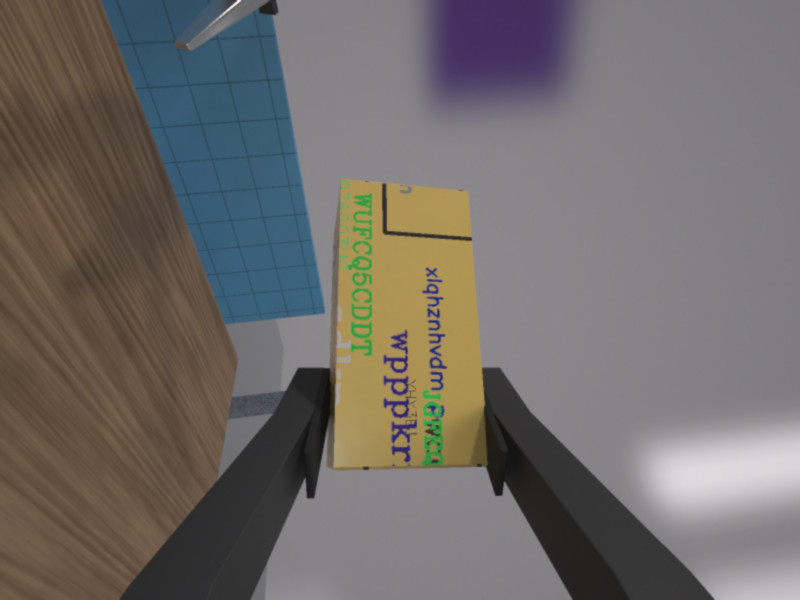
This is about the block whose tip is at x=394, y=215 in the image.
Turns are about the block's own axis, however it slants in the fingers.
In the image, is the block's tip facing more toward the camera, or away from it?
away
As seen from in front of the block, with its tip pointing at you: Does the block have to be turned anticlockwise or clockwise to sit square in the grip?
clockwise
